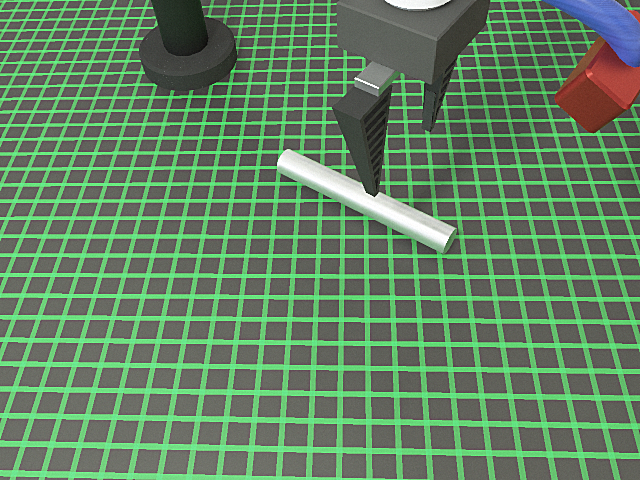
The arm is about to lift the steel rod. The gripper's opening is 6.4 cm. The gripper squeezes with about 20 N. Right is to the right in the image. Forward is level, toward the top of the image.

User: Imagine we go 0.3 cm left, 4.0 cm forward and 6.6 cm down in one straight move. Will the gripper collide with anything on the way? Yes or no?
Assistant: Yes
